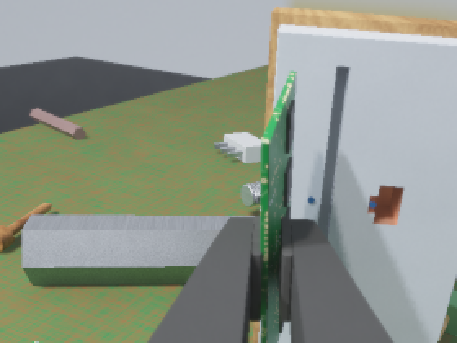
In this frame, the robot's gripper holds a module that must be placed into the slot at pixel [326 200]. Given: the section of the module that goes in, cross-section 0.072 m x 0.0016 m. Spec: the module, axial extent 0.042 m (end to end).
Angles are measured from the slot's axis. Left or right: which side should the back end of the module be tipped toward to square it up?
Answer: Right
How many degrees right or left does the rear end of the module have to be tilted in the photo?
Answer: 6.0° right.
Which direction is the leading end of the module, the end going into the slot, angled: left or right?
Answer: right
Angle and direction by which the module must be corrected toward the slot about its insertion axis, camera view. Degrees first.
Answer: 2.0° clockwise
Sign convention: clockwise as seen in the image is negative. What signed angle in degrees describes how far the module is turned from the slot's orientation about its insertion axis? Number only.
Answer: 2.0
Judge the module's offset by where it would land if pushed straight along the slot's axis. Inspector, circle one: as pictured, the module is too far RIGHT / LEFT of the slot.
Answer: Left
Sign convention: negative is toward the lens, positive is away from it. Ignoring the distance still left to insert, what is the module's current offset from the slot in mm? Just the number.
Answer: -2
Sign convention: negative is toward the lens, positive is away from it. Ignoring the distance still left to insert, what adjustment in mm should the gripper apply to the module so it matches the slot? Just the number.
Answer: 2
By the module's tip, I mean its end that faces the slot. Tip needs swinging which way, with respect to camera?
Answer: Away from the camera.
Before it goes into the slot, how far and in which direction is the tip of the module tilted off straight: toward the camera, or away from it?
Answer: 6.9° toward the camera
